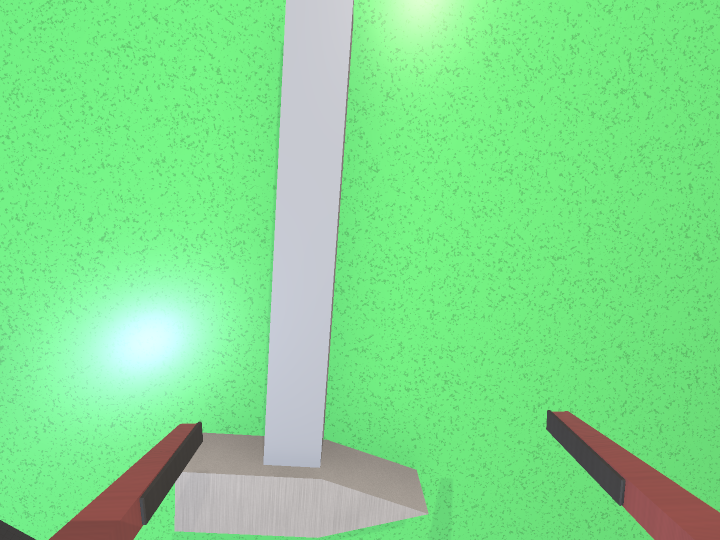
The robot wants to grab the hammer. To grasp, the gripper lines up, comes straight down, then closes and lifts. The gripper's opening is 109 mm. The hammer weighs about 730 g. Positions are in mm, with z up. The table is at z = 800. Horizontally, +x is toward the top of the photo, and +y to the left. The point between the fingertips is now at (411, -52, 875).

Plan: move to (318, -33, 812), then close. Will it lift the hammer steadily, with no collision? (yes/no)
no

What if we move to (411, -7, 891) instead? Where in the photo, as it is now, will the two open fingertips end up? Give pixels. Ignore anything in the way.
(1, 469) and (413, 454)

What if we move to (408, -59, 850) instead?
(247, 399) and (528, 390)

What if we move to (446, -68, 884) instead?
(238, 330) and (628, 320)

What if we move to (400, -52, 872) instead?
(208, 455) and (539, 444)

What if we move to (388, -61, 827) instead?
(267, 415) and (504, 408)

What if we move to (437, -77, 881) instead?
(275, 355) and (645, 345)
